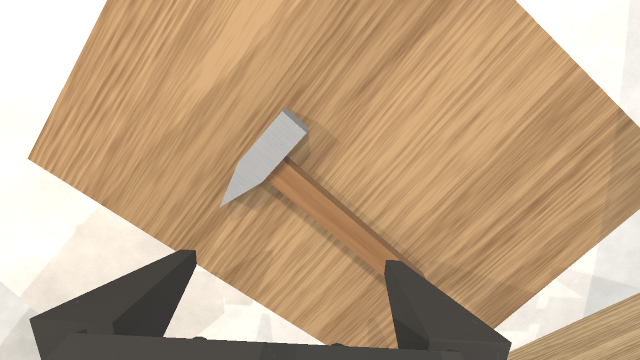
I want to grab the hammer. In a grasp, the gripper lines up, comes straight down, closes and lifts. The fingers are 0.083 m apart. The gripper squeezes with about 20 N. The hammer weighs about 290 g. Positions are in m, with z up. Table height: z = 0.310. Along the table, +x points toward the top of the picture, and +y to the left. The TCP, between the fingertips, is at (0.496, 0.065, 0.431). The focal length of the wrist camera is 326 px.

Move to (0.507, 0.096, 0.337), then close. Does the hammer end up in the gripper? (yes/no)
no
